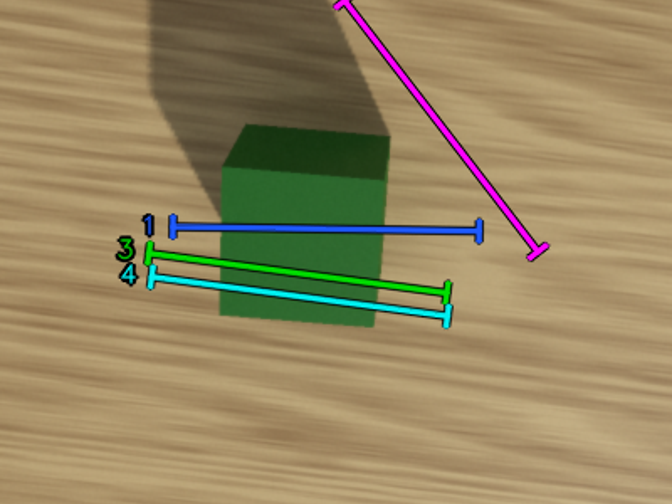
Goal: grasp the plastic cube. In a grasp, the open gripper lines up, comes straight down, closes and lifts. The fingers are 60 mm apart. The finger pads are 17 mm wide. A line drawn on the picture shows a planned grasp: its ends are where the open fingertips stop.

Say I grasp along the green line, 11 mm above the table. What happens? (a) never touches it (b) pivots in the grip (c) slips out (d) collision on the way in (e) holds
e
